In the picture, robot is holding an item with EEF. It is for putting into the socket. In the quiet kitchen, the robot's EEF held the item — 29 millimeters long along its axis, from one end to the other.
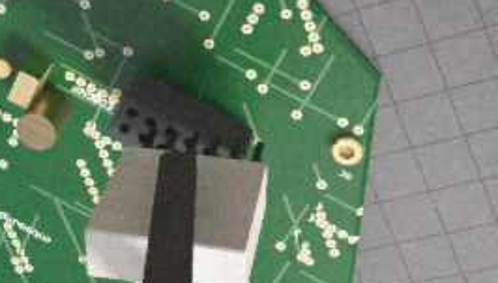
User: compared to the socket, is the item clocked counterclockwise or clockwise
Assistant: counterclockwise
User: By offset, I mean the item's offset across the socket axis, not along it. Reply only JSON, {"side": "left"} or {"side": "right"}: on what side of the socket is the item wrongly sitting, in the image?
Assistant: {"side": "right"}
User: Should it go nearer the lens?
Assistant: No
